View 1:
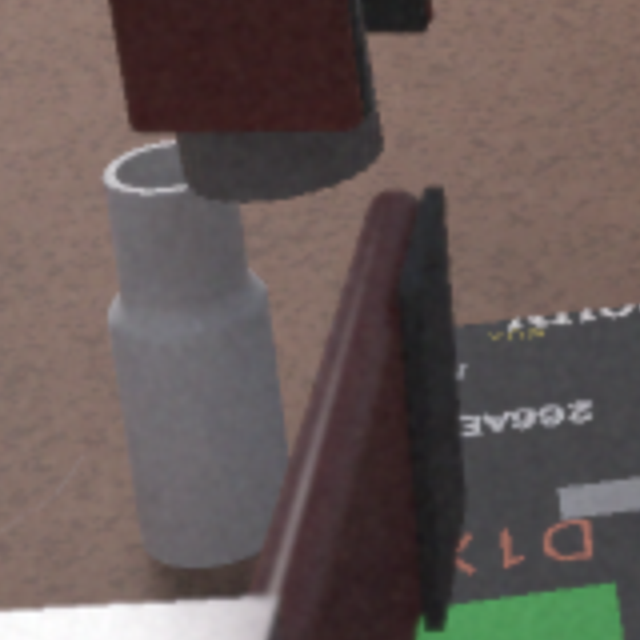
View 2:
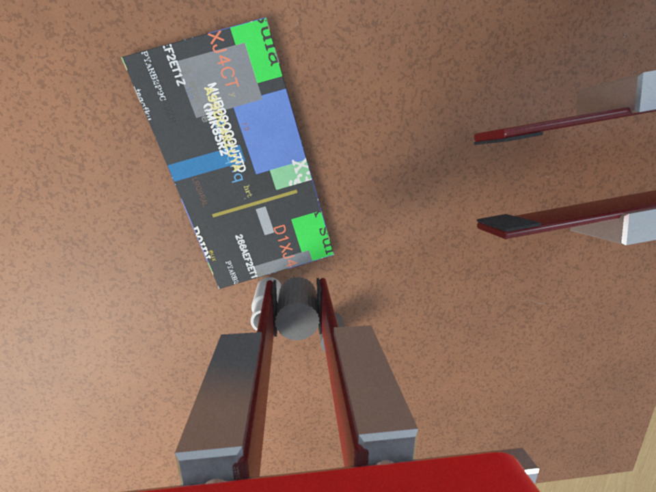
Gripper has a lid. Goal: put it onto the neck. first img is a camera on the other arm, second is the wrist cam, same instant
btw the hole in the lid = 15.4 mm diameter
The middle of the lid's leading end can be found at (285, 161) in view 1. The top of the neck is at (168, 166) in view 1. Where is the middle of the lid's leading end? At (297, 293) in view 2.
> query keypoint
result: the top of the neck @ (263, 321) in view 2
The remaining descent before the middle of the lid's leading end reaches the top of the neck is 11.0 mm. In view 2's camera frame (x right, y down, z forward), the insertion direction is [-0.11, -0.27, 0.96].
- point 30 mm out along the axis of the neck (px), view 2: (258, 351)
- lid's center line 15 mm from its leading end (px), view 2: (297, 307)
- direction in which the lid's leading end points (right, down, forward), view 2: [-0.09, -0.33, 0.94]
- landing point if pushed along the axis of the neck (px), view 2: (297, 285)
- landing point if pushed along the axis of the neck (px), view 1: (296, 253)

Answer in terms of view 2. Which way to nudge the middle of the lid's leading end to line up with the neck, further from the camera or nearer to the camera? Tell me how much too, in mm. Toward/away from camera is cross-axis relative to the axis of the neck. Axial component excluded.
24 mm further

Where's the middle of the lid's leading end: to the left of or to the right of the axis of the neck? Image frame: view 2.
right
